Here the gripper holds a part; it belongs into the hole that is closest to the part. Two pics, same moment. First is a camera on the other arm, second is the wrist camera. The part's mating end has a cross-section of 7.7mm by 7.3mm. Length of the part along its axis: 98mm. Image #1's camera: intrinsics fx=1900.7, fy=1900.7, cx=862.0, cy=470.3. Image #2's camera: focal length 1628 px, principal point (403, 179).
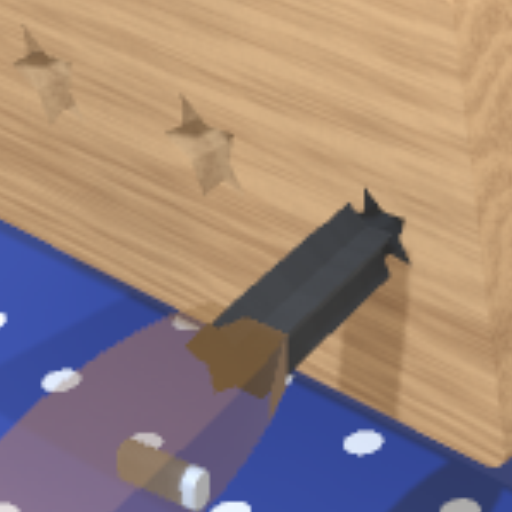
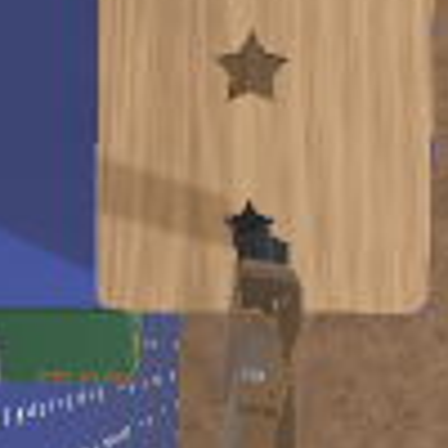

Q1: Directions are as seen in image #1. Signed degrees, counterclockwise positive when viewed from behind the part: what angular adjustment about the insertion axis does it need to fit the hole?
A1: +11

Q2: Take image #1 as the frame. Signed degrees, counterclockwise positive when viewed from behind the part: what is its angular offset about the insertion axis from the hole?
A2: -11

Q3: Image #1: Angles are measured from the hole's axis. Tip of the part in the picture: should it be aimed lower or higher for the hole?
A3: lower

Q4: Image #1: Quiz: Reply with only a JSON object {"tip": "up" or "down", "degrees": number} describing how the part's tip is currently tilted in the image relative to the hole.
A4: {"tip": "up", "degrees": 9}

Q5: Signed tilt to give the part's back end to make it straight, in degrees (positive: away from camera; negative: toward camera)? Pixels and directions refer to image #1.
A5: +12°

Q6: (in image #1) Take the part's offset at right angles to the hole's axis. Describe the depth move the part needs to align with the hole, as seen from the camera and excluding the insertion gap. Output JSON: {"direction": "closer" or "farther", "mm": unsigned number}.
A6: {"direction": "farther", "mm": 3}

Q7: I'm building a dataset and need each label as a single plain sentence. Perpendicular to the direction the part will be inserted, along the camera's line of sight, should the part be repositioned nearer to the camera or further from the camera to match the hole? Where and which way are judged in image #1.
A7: It should be repositioned further from the camera.
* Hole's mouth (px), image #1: (381, 230)
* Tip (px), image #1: (360, 241)
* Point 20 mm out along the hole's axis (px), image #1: (210, 329)
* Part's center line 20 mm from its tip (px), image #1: (231, 360)
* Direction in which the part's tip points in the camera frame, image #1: [0.34, -0.58, 0.74]
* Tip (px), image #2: (261, 245)
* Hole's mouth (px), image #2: (249, 227)
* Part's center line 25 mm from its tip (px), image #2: (260, 304)
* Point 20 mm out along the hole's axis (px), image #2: (246, 235)
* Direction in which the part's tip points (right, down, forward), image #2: [-0.08, -0.29, 0.96]
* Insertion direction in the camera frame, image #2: [-0.08, -0.03, 1.00]
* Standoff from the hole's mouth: 5 mm
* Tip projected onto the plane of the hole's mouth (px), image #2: (261, 243)
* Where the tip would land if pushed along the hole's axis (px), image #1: (396, 220)

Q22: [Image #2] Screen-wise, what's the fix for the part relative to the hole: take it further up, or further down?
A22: Take it further up on the screen.
